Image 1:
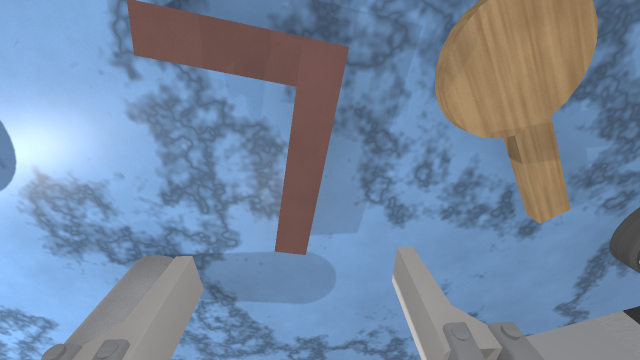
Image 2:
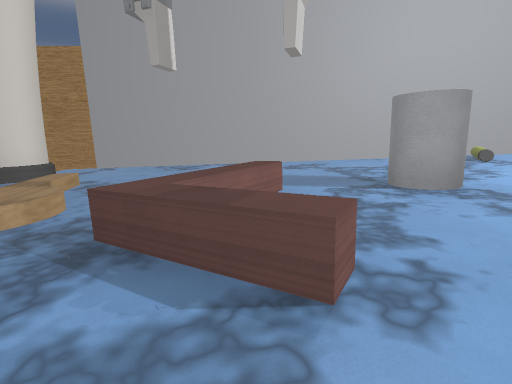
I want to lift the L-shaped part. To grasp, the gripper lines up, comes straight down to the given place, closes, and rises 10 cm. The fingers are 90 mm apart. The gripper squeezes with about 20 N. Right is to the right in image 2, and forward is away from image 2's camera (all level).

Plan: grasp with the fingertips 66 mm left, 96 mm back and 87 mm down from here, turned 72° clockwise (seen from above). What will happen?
A finger catches its edge, and pushes it aside.
